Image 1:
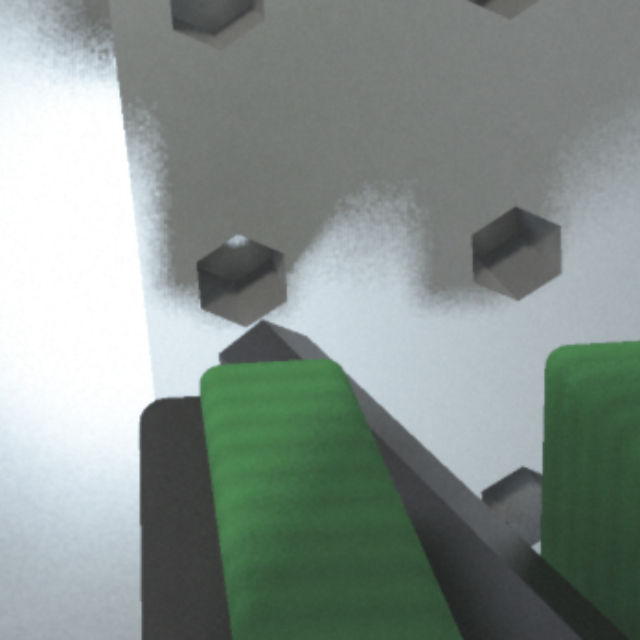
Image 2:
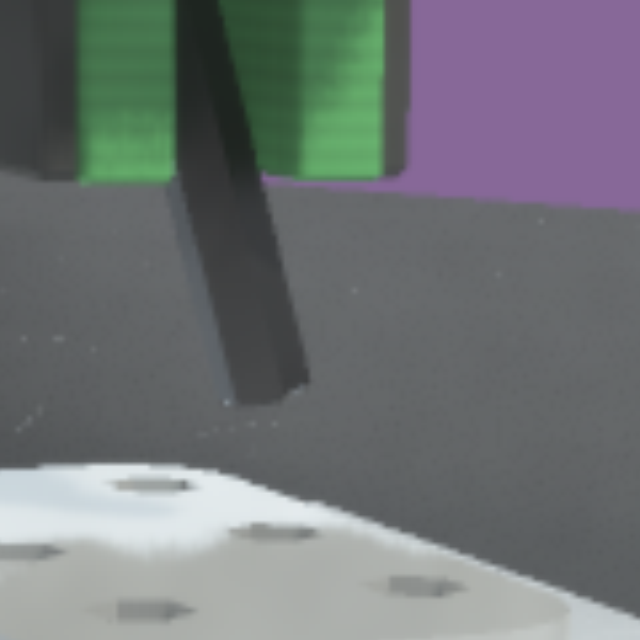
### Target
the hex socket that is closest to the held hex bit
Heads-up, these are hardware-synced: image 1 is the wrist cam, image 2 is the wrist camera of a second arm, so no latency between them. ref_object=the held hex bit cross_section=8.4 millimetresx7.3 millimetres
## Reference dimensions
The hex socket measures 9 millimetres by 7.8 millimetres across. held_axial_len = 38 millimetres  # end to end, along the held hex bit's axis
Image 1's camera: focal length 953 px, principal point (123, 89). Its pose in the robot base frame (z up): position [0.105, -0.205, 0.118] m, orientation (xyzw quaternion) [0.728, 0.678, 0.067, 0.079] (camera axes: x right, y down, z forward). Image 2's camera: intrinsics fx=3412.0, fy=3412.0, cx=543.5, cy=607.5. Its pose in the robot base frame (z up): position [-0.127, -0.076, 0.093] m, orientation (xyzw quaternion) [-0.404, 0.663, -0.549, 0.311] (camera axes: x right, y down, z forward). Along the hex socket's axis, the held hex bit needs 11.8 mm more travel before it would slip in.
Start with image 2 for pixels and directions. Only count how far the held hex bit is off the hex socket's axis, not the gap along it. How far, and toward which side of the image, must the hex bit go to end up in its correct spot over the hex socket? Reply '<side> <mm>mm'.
right 0.9mm

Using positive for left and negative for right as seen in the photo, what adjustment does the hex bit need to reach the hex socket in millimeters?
-0.9 mm

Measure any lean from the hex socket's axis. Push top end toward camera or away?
away

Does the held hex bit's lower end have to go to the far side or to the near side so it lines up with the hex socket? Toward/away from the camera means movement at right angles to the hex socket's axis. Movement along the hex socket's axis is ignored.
near side

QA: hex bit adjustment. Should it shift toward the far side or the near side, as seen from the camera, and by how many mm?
Near side, 1.8 mm

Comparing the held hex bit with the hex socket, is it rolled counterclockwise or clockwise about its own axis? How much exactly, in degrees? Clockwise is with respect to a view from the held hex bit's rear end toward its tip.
clockwise, 2.4°
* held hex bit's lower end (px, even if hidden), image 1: (261, 366)
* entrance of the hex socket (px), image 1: (242, 281)
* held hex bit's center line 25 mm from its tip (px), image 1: (453, 582)
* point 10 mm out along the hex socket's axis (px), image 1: (256, 332)
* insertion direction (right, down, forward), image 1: [0.01, -0.21, 0.98]
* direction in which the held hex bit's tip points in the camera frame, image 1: [-0.26, -0.18, 0.95]
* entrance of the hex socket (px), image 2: (274, 532)
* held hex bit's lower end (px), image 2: (265, 395)
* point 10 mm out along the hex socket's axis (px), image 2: (275, 418)
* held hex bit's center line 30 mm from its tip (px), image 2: (182, 59)
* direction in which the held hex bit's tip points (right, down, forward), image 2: [0.21, 0.92, 0.33]
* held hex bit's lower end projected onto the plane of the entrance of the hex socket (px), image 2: (263, 528)
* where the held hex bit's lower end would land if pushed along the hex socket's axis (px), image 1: (244, 302)

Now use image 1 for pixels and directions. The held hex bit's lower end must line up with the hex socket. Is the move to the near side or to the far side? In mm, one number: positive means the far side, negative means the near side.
-2.0

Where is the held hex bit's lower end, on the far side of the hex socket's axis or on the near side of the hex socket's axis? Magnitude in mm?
far side, 2.0 mm

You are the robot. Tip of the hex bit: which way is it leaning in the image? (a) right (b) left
b

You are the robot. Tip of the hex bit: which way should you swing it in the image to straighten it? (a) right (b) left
a
